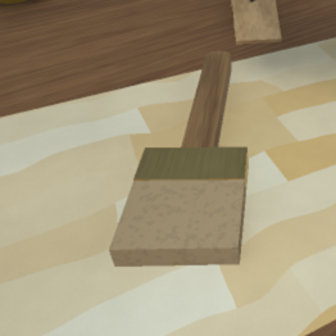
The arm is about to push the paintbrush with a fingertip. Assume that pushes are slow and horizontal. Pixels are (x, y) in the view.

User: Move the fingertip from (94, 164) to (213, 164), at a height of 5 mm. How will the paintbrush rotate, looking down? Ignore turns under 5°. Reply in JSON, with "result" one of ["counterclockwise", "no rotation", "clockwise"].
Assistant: {"result": "counterclockwise"}
